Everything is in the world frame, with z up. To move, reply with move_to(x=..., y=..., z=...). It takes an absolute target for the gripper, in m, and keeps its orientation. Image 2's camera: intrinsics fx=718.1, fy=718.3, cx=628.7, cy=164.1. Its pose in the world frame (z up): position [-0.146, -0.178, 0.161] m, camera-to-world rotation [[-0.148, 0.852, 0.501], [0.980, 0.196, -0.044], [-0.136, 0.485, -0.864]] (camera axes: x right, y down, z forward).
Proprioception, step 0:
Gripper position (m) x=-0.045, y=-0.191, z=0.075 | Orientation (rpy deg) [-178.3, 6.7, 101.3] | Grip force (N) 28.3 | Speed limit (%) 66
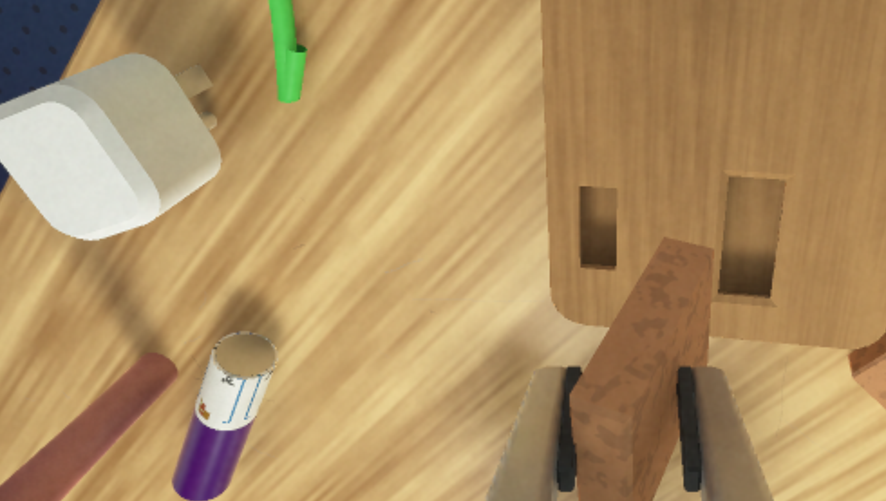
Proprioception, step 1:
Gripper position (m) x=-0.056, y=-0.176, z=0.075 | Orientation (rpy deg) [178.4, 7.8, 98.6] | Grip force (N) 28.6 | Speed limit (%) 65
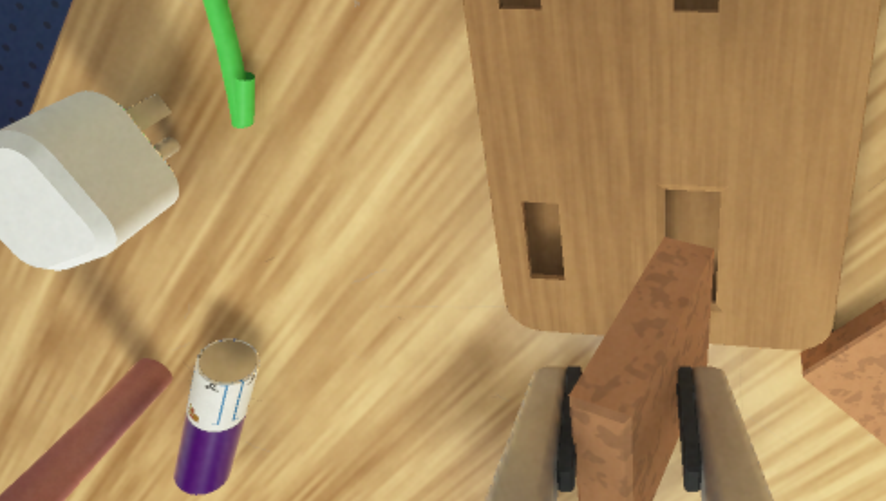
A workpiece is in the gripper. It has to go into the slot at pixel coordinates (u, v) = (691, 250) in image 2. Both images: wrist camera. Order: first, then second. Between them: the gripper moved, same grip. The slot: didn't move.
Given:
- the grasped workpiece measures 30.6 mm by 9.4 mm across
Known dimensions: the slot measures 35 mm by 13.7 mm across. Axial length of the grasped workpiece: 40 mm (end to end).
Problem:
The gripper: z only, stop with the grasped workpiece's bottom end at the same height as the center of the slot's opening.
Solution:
move_to(x=-0.056, y=-0.176, z=0.031)
